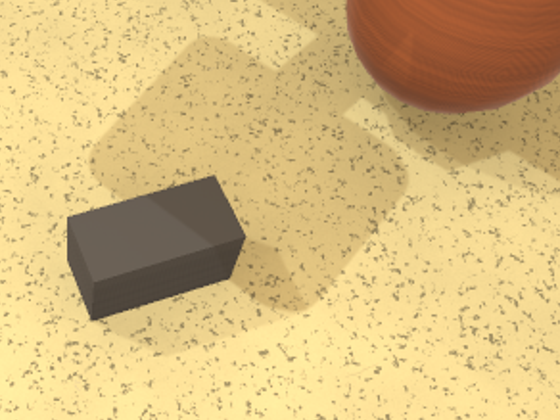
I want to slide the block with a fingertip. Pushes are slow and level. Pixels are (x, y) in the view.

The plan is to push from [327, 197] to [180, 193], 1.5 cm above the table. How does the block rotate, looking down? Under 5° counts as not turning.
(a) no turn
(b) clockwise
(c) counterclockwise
c
